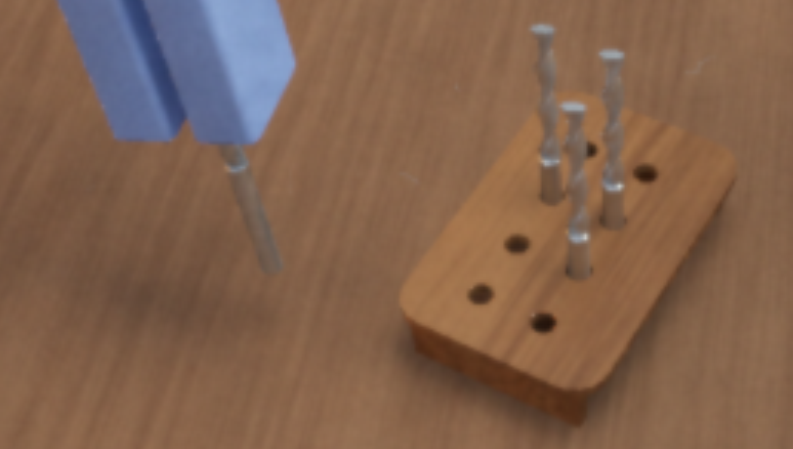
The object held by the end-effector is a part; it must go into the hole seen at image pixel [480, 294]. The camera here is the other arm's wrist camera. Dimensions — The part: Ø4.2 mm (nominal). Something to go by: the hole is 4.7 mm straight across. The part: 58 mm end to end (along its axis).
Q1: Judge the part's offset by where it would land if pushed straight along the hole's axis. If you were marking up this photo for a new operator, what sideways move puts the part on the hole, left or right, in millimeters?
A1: Right, 36.5 mm
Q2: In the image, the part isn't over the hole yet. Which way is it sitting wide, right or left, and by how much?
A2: Left, 36.5 mm
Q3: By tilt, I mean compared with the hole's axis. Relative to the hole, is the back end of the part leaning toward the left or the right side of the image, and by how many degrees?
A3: Toward the left side, 3 degrees
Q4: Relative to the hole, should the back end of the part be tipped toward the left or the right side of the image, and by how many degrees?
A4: Toward the right side, 3 degrees
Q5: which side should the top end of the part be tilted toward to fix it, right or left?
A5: right
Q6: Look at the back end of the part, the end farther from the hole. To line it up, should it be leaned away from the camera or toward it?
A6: Toward it
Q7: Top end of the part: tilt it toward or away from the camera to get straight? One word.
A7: toward
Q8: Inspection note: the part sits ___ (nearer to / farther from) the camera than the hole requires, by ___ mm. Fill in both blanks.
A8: Farther from, 15.1 mm
